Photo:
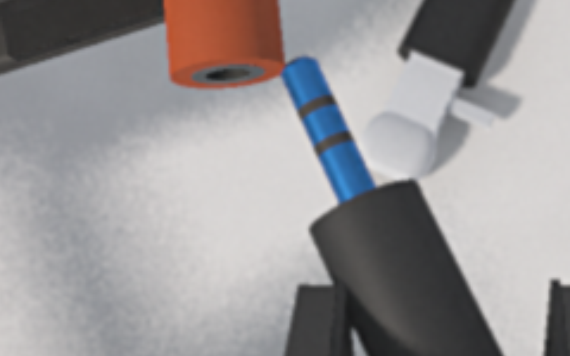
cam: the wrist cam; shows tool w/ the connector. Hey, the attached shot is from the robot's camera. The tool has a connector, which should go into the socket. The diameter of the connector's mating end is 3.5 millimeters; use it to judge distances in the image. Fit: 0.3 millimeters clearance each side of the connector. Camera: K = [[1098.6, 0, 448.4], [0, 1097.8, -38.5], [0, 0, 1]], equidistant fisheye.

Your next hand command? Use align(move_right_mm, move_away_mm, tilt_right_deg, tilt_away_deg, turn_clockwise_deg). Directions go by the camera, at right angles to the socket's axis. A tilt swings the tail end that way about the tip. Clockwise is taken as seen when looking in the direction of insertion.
align(-6.2, 3.5, -17, 8, 0)
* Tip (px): x=296, y=63
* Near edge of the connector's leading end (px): x=296, y=58
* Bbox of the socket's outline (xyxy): [205, 68, 250, 80]
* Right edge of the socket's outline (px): x=250, y=72
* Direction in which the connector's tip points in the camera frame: [-0.44, -0.82, 0.37]
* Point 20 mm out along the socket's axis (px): x=251, y=297

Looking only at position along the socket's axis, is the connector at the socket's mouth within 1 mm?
Yes
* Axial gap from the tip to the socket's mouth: 0.5 mm
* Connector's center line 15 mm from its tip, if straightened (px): x=317, y=234
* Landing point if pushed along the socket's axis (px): x=296, y=57
